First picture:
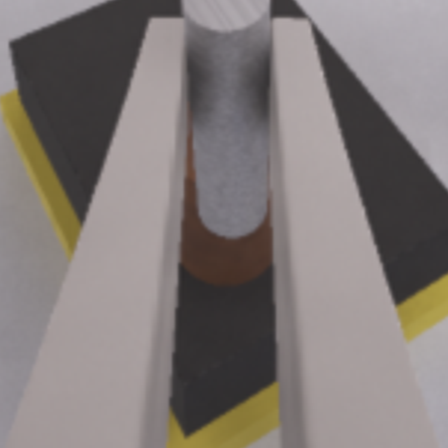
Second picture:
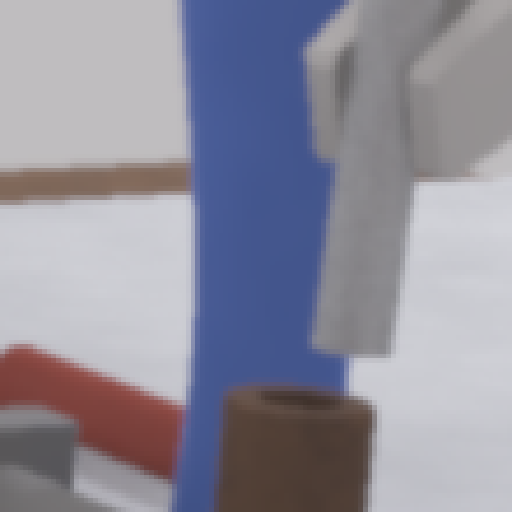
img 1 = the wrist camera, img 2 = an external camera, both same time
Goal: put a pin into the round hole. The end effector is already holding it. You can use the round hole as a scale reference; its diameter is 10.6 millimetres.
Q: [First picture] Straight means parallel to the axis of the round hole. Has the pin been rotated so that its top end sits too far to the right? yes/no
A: no
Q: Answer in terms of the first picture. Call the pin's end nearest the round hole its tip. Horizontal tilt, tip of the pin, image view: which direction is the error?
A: Right
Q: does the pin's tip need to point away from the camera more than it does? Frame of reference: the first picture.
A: no
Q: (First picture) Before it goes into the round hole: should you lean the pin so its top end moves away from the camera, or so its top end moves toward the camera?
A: away
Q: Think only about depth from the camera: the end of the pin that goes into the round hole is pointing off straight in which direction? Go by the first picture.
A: Away from the camera
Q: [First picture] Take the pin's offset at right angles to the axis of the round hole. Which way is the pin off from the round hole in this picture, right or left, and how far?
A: Right, 0.9 mm
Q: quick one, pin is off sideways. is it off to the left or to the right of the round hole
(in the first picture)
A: to the right
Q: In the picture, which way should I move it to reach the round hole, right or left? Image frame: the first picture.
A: left
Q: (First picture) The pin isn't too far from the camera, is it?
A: No, it isn't.
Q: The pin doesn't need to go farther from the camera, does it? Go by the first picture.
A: Yes, it does.
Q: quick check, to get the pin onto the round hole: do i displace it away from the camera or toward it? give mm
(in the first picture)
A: away from the camera, 13.5 mm
